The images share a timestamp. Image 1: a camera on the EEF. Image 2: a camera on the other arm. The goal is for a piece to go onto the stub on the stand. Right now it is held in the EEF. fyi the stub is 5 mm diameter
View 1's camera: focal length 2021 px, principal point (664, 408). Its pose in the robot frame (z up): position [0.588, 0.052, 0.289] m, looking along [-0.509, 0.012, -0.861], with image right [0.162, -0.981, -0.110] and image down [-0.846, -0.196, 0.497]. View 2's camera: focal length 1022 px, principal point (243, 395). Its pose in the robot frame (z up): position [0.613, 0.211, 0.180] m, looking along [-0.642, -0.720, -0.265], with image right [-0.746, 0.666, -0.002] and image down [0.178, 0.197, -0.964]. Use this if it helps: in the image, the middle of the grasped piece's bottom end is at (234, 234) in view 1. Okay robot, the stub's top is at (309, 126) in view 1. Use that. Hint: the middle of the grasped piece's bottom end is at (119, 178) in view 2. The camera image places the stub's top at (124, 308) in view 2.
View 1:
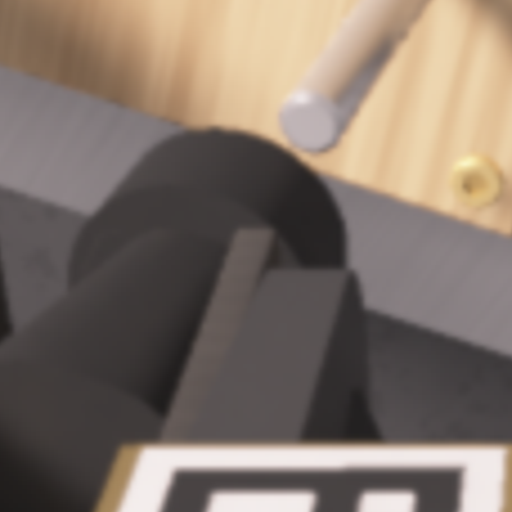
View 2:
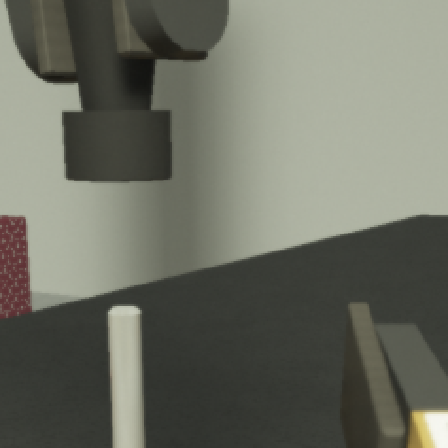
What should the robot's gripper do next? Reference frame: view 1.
It's lined up and straight, so slide it straight on.
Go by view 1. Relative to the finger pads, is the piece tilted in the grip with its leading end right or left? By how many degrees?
Right, 8°
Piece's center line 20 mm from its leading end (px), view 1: (134, 380)
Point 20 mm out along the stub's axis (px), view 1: (230, 240)
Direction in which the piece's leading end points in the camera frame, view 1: [0.11, -0.49, 0.86]
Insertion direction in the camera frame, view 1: [0.11, -0.50, 0.86]
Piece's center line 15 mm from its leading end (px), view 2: (115, 71)
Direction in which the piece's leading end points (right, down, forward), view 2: [0.00, 0.96, 0.27]
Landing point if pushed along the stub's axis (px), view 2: (123, 308)
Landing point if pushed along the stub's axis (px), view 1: (310, 125)
